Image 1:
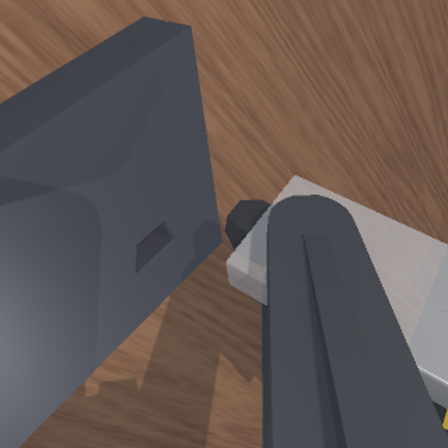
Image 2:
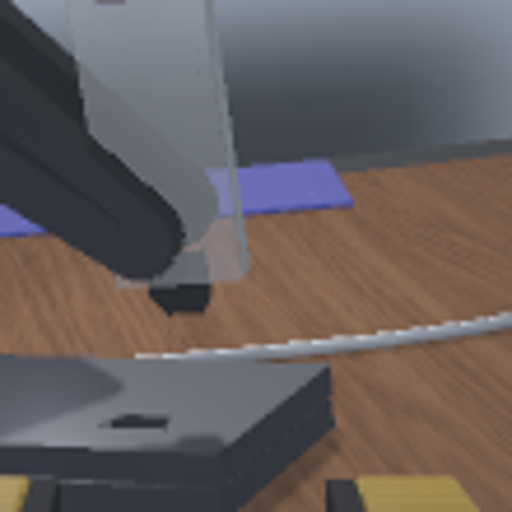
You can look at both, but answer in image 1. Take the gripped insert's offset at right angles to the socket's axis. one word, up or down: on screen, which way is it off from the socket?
up
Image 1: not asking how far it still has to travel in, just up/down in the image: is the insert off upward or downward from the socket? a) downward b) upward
b
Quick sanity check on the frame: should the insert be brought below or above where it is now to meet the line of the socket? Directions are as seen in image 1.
Below
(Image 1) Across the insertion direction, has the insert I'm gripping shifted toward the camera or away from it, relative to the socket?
It has shifted toward the camera.
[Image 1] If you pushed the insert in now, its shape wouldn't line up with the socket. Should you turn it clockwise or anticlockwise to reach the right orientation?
Turn it clockwise.
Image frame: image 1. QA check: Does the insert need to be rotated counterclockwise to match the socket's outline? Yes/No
No
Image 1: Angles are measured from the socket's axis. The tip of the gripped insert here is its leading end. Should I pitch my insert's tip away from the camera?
Yes.
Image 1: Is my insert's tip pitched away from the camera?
No.
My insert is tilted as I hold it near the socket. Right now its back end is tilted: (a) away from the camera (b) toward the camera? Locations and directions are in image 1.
a
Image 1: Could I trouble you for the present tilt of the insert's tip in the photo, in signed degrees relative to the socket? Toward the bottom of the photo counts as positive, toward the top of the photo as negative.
-6°
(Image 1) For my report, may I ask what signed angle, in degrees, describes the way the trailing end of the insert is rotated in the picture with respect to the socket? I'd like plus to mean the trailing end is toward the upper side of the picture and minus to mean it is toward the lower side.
-6°
